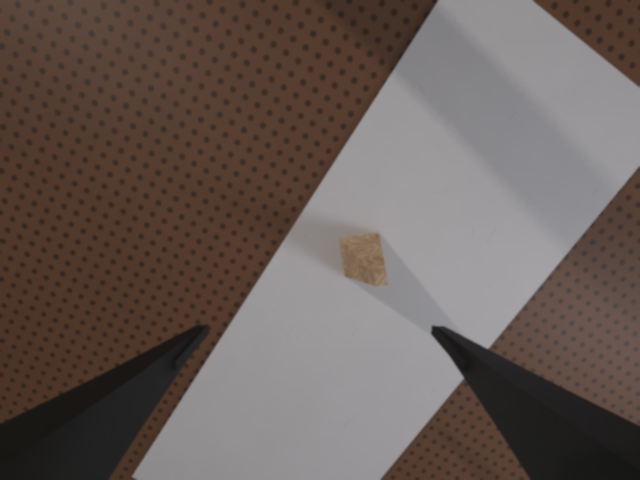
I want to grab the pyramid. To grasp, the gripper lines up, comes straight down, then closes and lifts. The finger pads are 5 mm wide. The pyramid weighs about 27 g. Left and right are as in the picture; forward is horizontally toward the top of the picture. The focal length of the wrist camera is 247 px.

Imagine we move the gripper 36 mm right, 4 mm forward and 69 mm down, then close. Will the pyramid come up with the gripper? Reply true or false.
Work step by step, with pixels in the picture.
Open fingertips: (299, 276) and (438, 277)
Their height above the table: 52 mm
Way in: clear.
The fingers overlap it by 26 mm from their tips.
Width at the pads: 17 mm
Once gripped, the pads press on it about 10° from head-on.
Weight: about 27 g
Center of mass: (365, 260), 6 mm horizontally from the middle of where it's gripped
The pads can hold that.
Answer: true

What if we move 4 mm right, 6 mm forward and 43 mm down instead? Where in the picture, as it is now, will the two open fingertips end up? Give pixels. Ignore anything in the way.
(245, 285) and (407, 285)

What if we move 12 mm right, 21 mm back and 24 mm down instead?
(251, 341) and (430, 342)

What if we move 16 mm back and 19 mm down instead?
(226, 338) and (413, 339)

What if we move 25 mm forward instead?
(205, 276) and (434, 276)
